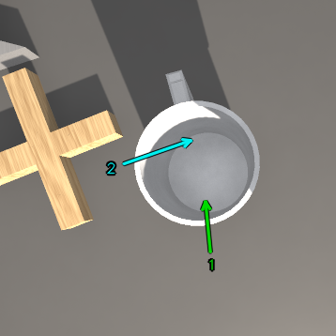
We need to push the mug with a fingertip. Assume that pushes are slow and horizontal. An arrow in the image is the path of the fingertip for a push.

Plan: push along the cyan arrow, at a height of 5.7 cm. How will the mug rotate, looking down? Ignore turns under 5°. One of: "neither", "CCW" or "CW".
CW
